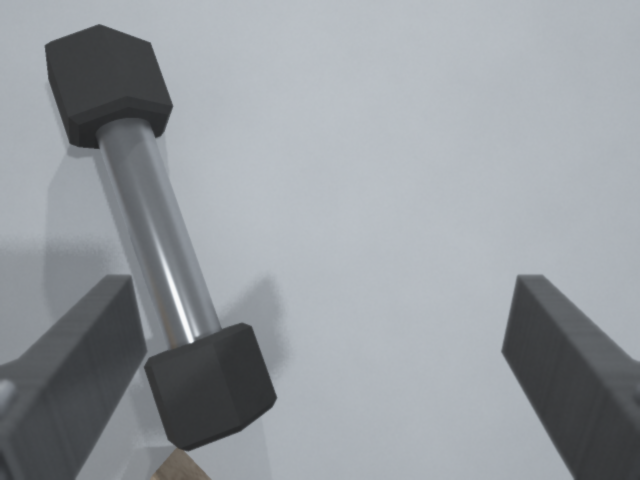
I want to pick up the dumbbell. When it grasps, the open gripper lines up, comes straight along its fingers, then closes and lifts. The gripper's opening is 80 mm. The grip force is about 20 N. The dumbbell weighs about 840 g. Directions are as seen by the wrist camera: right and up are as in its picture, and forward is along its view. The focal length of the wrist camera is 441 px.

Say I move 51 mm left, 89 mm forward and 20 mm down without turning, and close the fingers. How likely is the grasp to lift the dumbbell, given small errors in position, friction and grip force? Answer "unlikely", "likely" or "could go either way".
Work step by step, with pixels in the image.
Open fingertips: [105, 325] and [296, 325]
Their height above the table: 30 mm
Way in: clear.
The fingers overlap it by 21 mm from their tips.
They meet a corner or a slope.
That's too steep for friction to hold.
Answer: unlikely
